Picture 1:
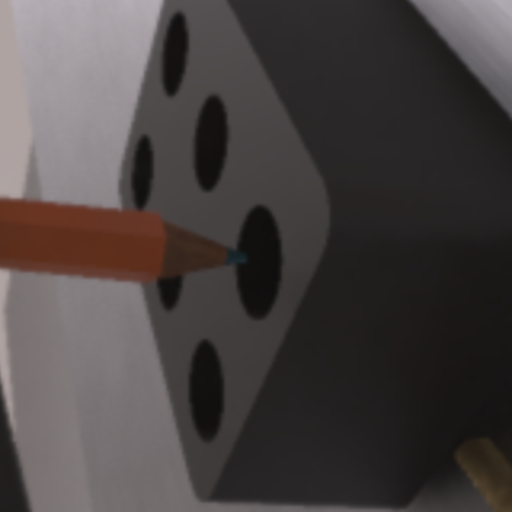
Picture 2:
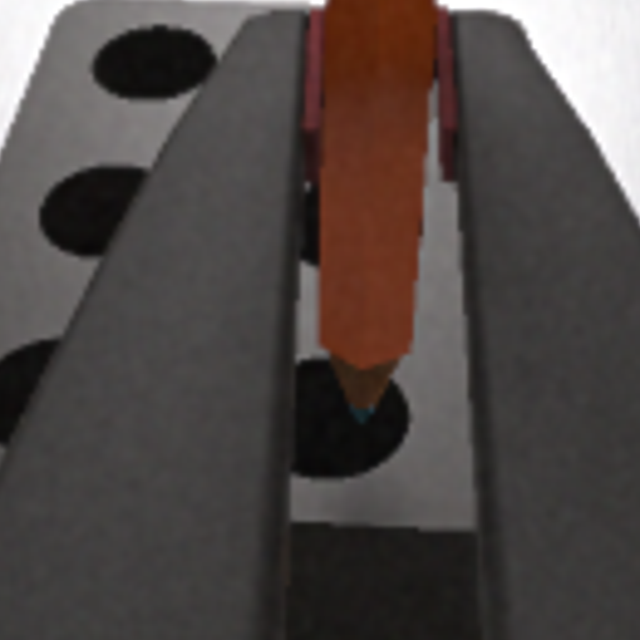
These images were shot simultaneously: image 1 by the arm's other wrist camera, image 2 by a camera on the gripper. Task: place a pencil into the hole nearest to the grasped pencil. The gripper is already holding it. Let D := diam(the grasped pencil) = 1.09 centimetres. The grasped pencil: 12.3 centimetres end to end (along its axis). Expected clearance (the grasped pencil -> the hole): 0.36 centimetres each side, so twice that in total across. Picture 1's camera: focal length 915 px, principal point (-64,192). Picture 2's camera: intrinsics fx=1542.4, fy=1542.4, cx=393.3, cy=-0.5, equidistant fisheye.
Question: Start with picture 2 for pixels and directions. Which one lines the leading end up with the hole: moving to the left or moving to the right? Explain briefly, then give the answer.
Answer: Leading end at (361,419), hole at (328,416)
Gap along the axis ≈ 4.1 mm
Pushed straight in, it lands at (362,443)
Its miss has a component of 33.0 px to the right
Scale that way ≈ 9.07 px/mm
Offset = 33.0 / 9.07 = 3.6 mm
So: Left
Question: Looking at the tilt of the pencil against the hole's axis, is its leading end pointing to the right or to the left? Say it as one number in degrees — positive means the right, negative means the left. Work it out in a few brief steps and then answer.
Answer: Leading end at (361,419)
50 mm back along its center line: (381,39)
If it were straight, that would be at (355,46)
The difference has a component of 26.5 px to the right
At about 11.55 px/mm, that's 26.5 / 11.55 = 2.3 mm
Its back end leans asin(2.3 / 50) = 3° that way, so its leading end points to the left
So: -3
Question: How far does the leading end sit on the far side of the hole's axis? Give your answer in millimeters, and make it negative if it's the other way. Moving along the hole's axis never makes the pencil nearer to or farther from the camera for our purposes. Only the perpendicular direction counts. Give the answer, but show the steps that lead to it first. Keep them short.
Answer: Picture 2: leading end at (361,419), hole at (328,416)
Picture 1: leading end at (245,257), hole at (257,262)
Let g be the gap along the axis, d the offset away from picture 2's camera, and s the offset to the right in picture 2
s ≈ 3.6 mm
In picture 2 it looks -0.5 mm out along the axis: 0.64 g + 0.77 d - 0.01 s = -0.5
In picture 1 it looks 1.8 mm out along the axis: 0.92 g + 0.31 d - 0.22 s = 1.8
Solving: g = 4.2 mm, d = -4.1 mm
So: -4.1
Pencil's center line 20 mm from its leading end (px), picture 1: (114,244)
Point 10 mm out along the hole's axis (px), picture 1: (194,259)
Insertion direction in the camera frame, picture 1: [1.00, 0.05, 0.05]
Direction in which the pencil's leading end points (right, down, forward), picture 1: [0.99, 0.10, 0.06]
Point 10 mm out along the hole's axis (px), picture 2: (325,356)
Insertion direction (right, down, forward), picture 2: [0.00, 0.82, 0.57]
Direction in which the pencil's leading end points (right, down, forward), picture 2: [-0.05, 0.83, 0.55]
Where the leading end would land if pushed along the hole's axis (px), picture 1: (272,259)
